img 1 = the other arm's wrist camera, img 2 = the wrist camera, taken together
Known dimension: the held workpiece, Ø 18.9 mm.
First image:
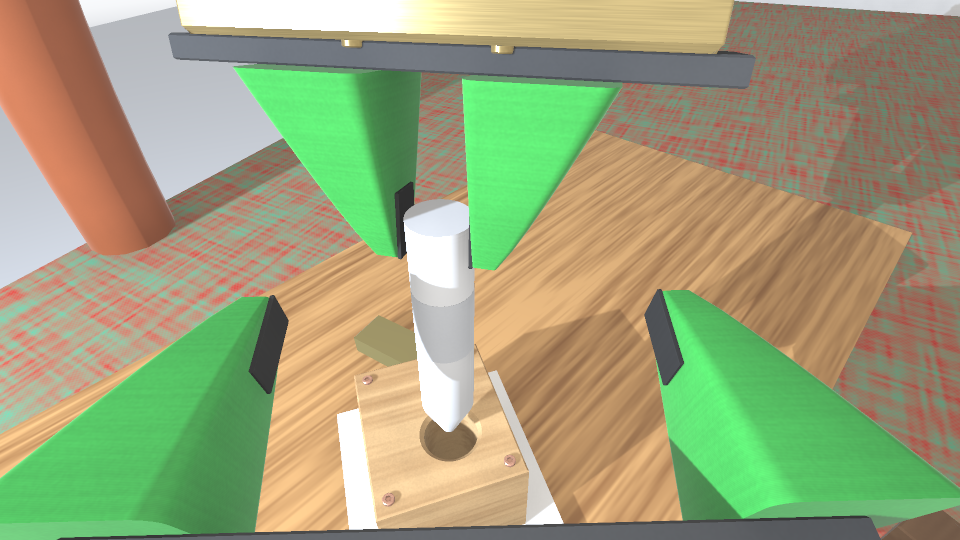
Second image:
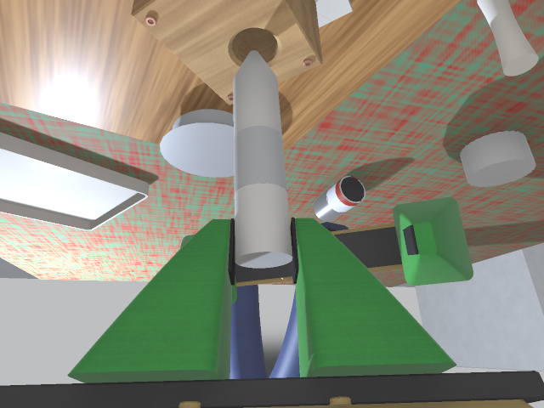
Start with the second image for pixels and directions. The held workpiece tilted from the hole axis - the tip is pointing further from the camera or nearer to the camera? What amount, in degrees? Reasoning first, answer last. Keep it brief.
Tip at (253, 54)
50 mm back along its center line: (258, 146)
If it were straight, that would be at (254, 149)
The difference has a component of 2.7 px nearer to the camera
At about 1.42 px/mm, that's 2.7 / 1.42 = 1.9 mm
Its rear end leans asin(1.9 / 50) = 2° that way, so its tip points further from the camera
Answer: 2 degrees further
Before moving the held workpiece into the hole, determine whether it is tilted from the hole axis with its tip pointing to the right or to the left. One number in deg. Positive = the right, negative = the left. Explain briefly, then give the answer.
Tip at (253, 54)
50 mm back along its center line: (258, 146)
If it were straight, that would be at (254, 149)
The difference has a component of 3.9 px to the right
At about 2.58 px/mm, that's 3.9 / 2.58 = 1.5 mm
Its rear end leans asin(1.5 / 50) = 2° that way, so its tip points to the left
Answer: -2
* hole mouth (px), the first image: (450, 432)
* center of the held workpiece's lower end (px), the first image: (449, 426)
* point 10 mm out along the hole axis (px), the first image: (448, 417)
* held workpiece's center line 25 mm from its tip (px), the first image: (447, 385)
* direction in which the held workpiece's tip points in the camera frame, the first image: [-0.01, 0.79, 0.62]
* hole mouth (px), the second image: (255, 50)
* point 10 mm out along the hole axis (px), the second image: (255, 67)
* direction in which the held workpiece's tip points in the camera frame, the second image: [-0.06, -0.90, 0.43]
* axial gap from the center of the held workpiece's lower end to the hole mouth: 3.0 mm
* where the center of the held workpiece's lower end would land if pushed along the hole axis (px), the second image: (253, 49)
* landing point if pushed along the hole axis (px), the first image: (449, 431)
